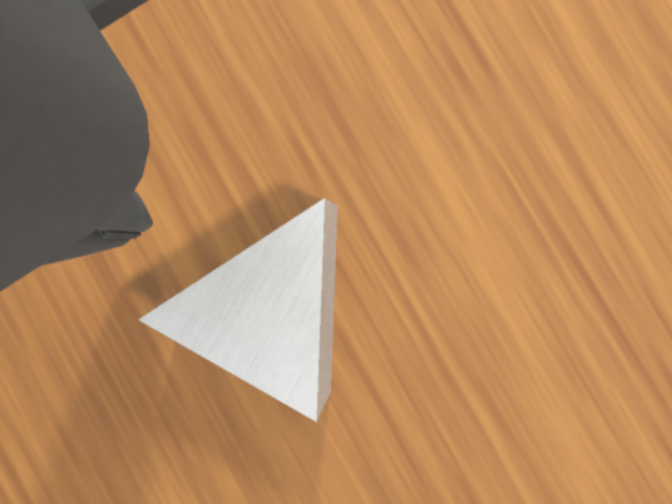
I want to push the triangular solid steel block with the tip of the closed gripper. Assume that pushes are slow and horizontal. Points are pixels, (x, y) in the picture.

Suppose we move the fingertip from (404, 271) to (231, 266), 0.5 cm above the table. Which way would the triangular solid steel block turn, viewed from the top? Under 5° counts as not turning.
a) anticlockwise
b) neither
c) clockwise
a
